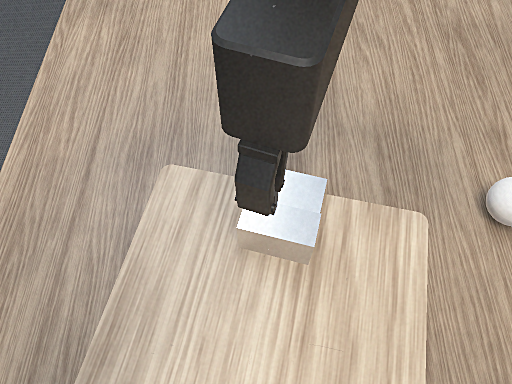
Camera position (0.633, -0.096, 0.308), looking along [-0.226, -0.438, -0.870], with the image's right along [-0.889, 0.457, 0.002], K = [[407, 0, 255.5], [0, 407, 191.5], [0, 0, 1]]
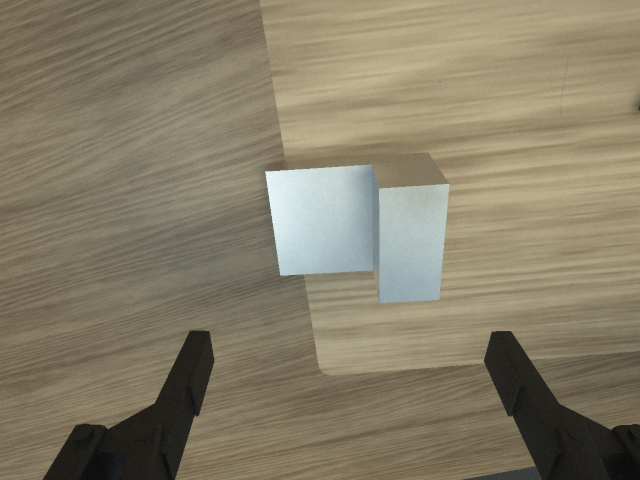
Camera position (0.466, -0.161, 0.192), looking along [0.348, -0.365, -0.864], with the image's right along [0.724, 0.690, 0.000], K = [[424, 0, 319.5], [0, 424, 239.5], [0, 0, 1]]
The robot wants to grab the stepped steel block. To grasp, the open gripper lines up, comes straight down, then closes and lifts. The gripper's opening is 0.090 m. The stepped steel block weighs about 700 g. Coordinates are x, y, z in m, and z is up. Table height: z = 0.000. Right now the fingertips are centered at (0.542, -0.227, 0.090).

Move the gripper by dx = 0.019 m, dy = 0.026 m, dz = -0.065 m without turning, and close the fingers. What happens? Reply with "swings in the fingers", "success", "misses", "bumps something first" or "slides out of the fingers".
success

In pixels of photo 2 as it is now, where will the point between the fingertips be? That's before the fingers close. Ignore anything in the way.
(411, 234)

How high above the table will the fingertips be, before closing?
0.025 m

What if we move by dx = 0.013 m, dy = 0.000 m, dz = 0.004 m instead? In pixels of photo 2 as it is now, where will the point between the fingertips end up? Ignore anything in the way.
(378, 375)

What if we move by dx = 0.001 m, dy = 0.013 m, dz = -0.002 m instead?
(379, 320)

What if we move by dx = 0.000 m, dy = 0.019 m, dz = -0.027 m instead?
(383, 264)

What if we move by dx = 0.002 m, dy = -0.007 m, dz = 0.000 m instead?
(337, 360)

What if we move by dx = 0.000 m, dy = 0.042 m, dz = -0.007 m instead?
(446, 256)

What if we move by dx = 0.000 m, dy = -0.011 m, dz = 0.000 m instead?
(326, 363)

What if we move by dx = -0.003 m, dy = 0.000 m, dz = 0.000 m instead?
(342, 341)

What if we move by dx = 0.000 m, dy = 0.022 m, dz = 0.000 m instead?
(399, 308)
